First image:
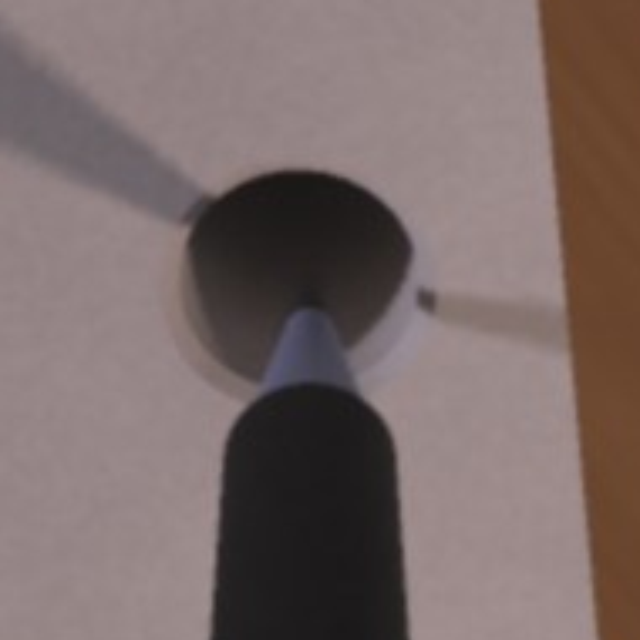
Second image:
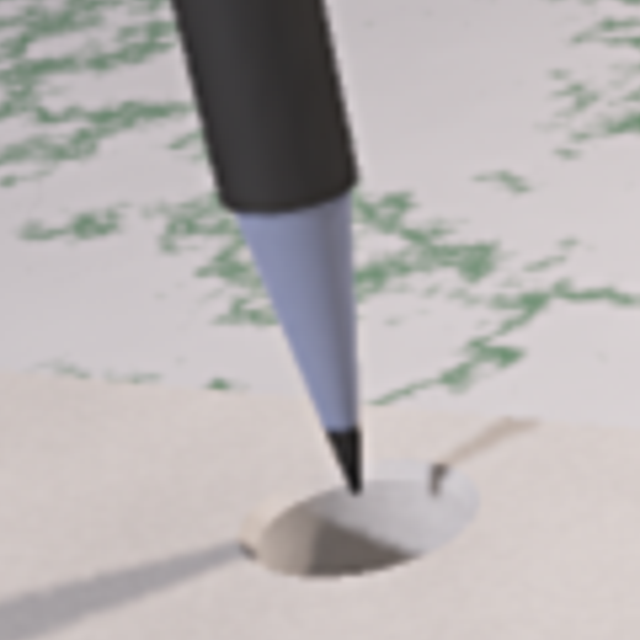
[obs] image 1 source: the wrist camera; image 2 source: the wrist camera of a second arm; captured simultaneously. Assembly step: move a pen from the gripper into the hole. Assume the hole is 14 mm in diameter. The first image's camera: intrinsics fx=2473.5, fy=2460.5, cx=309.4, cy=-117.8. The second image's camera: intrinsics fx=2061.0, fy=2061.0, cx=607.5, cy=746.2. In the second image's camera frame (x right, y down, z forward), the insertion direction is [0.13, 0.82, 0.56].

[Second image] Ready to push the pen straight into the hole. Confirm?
Yes. It's lined up and straight, so slide it straight in.
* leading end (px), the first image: (309, 291)
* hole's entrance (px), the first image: (298, 288)
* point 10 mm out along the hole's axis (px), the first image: (297, 365)
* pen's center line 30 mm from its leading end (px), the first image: (309, 565)
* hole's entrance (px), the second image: (359, 516)
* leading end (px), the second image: (356, 492)
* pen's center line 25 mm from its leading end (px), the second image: (272, 109)
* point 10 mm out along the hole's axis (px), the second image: (328, 374)
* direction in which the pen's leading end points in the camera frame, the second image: [0.13, 0.82, 0.56]
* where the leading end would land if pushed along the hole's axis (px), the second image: (360, 510)
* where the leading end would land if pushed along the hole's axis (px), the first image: (309, 282)
